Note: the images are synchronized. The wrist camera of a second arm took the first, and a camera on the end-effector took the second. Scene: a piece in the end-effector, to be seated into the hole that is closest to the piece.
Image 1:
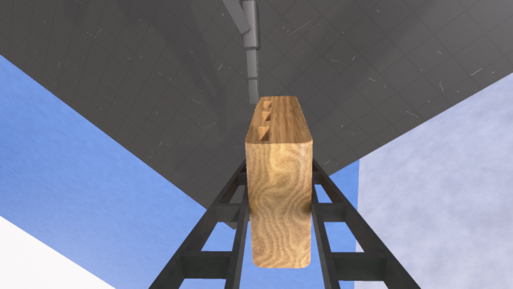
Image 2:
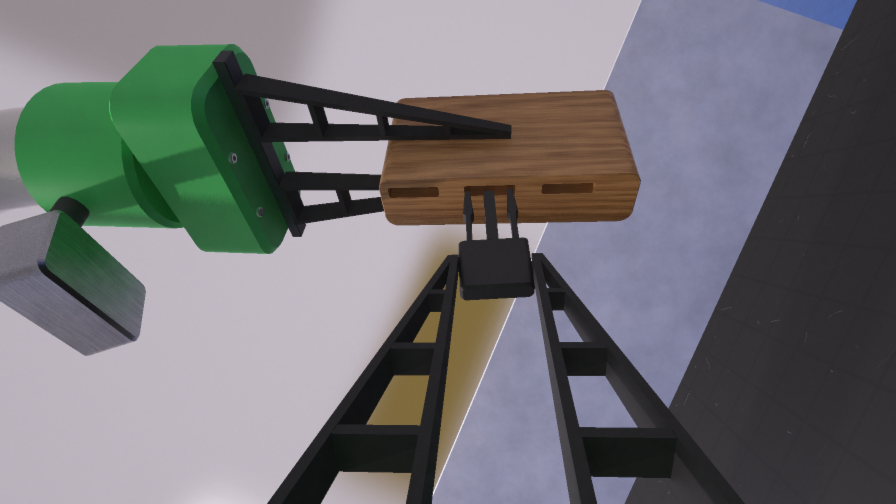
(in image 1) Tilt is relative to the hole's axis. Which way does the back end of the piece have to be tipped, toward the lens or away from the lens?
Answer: Toward the lens

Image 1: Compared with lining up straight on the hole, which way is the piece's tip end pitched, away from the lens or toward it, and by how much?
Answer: Toward the lens, 3°

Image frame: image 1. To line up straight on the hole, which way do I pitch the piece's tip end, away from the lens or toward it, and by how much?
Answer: Away from the lens, 3°

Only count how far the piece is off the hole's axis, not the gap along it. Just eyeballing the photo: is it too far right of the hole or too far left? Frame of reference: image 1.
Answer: It's too far left.
